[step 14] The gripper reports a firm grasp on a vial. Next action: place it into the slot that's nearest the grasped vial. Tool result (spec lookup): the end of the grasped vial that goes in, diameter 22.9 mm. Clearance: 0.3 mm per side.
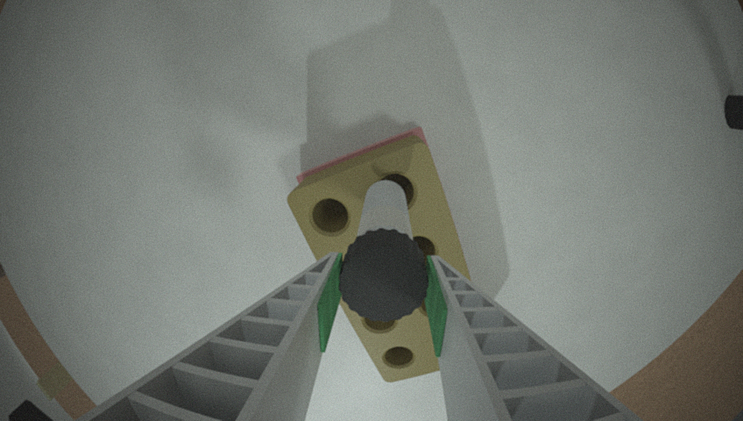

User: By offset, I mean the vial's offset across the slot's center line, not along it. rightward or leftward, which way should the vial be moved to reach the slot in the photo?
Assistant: rightward
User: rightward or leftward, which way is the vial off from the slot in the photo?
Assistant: leftward
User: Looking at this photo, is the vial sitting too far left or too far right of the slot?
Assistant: It's sitting too far left.
